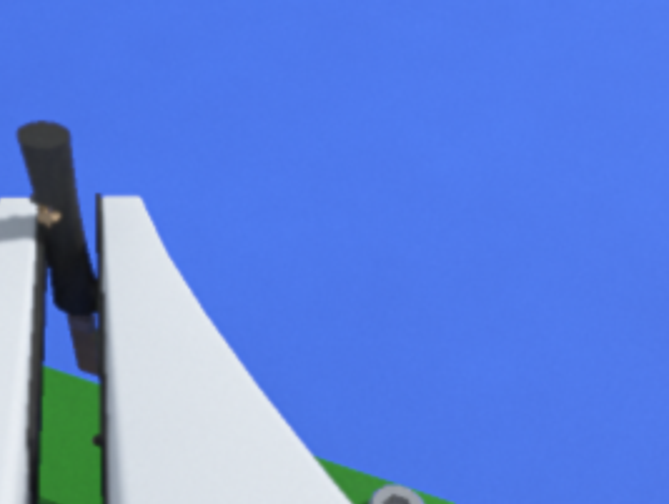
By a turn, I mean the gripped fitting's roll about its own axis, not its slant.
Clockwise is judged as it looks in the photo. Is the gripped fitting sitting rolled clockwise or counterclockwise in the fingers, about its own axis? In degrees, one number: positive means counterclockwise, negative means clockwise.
-28

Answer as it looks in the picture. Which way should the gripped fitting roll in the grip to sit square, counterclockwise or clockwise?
Counterclockwise

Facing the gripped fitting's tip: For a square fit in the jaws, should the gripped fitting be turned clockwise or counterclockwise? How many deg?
Clockwise, 28 degrees

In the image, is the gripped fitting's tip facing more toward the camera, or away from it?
Away
